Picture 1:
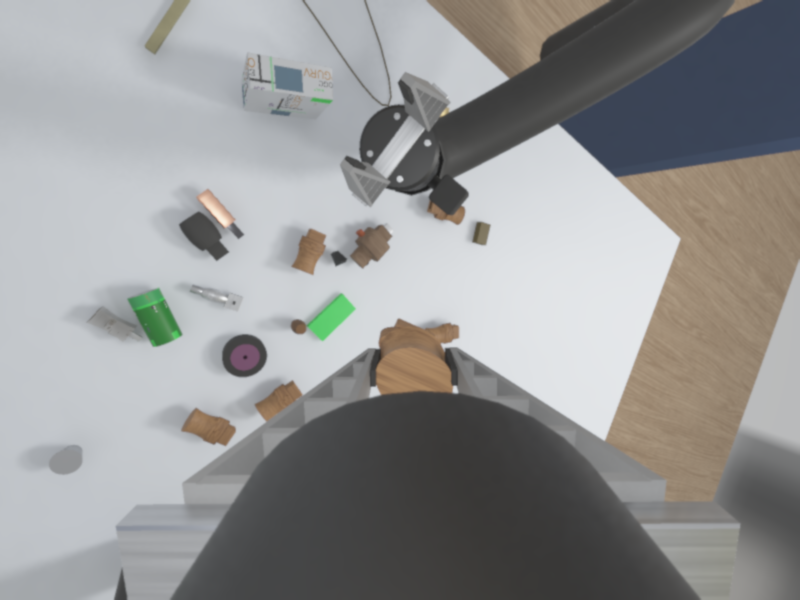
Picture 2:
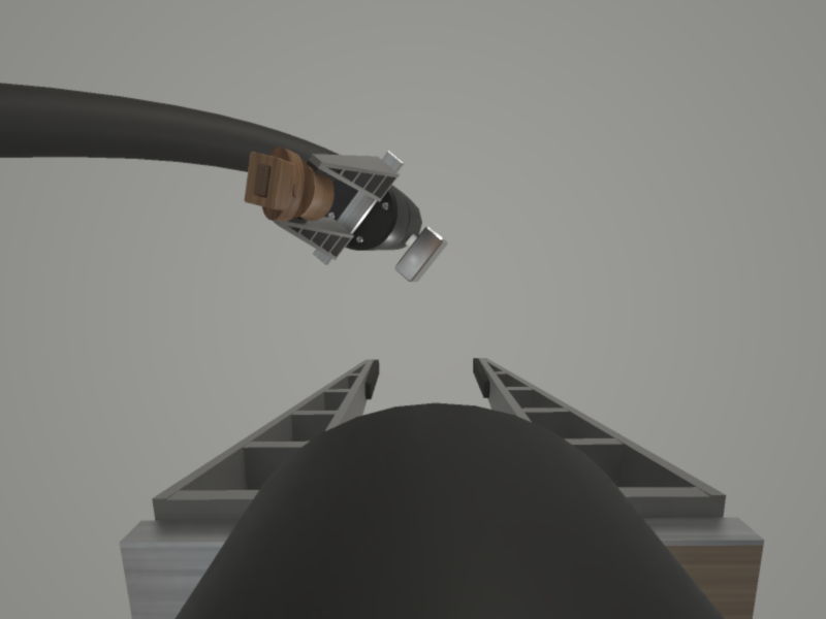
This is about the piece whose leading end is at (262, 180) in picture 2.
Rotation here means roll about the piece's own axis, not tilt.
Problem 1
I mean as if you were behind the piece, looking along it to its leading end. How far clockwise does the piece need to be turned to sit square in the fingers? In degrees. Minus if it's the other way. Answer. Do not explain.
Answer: -26

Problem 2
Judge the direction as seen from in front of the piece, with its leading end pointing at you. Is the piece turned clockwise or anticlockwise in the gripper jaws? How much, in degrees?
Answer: Anticlockwise, 26 degrees

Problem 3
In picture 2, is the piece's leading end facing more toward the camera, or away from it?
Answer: Toward

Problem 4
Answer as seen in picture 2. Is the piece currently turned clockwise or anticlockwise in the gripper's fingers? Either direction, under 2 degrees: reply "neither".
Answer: Anticlockwise

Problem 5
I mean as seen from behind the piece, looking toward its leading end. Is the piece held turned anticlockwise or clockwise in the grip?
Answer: Clockwise
